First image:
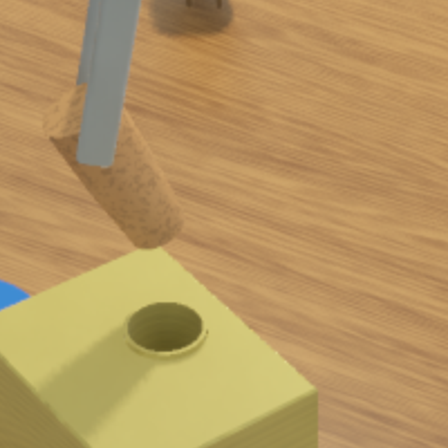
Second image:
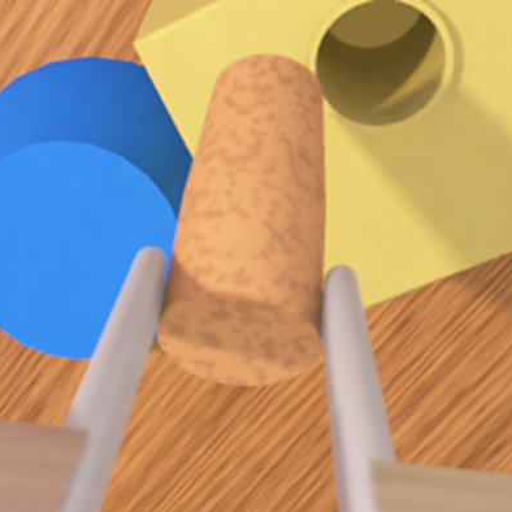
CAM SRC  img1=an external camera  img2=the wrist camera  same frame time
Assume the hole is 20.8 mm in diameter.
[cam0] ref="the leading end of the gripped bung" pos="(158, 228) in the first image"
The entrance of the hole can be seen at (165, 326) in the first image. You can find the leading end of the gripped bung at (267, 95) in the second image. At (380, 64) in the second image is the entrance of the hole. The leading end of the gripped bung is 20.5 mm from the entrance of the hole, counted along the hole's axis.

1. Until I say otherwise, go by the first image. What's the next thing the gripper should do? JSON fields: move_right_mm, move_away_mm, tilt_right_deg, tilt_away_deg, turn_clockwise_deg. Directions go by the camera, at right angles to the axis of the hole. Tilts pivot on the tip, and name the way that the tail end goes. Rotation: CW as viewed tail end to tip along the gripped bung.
{"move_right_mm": 0.2, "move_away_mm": -17.4, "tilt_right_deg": 25, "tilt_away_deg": 0, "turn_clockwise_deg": 0}
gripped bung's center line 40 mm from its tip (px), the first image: (86, 122)
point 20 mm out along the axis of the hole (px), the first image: (162, 270)
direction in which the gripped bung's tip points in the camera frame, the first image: [0.40, 0.63, 0.67]
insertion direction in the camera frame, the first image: [-0.03, 0.72, 0.69]
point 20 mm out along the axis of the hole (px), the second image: (385, 105)
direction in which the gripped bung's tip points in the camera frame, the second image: [0.14, -0.83, 0.54]
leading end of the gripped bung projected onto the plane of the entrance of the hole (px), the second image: (272, 54)
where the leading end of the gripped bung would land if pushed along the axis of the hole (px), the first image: (162, 285)
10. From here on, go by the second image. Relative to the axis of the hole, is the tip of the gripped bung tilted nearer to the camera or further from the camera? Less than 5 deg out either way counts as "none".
nearer
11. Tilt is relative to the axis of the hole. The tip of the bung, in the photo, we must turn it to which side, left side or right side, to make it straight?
left
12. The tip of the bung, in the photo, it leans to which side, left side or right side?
right
